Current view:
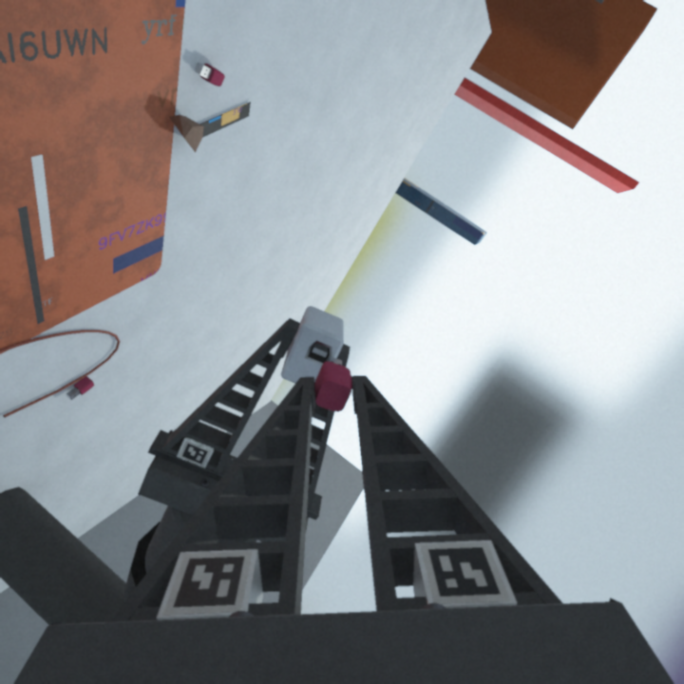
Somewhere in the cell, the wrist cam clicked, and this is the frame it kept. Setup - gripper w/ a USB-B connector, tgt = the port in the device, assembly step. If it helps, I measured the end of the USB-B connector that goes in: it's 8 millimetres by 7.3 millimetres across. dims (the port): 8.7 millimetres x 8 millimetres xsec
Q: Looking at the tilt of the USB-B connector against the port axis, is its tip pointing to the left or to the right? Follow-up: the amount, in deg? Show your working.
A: Tip at (332, 365)
20 mm back along its center line: (333, 385)
If it were straight, that would be at (331, 385)
The difference has a component of 1.6 px to the right
At about 2.48 px/mm, that's 1.6 / 2.48 = 0.6 mm
Its back end leans asin(0.6 / 20) = 2° that way, so its tip points to the left
=> 2° left
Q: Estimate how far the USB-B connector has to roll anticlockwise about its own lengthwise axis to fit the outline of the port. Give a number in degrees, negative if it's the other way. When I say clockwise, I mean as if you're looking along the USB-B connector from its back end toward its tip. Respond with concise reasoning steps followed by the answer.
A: Across its tip, its midline runs from (324, 362) to (341, 368)
Matched to the port, that would run from (324, 361) to (341, 368)
So it's rolled about 2° anticlockwise
=> -2
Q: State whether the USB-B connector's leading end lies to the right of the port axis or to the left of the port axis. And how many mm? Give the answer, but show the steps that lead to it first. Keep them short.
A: Tip at (332, 365), port at (319, 353)
Gap along the axis ≈ 2.2 mm
Pushed straight in, it lands at (332, 363)
Its miss has a component of 14.0 px to the right
Scale that way ≈ 2.25 px/mm
Offset = 14.0 / 2.25 = 6.2 mm
=> 6.2 mm right
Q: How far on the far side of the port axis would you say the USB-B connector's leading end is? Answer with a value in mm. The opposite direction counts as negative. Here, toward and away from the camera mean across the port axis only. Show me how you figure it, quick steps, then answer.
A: Tip at (332, 365), port at (319, 353)
Gap along the axis ≈ 2.2 mm
Pushed straight in, it lands at (332, 363)
Its miss has a component of 8.8 px further from the camera
Scale that way ≈ 2.07 px/mm
Offset = 8.8 / 2.07 = 4.3 mm
=> 4.3
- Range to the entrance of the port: 21.3 cm
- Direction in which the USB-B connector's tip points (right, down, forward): [-0.03, -0.37, 0.93]
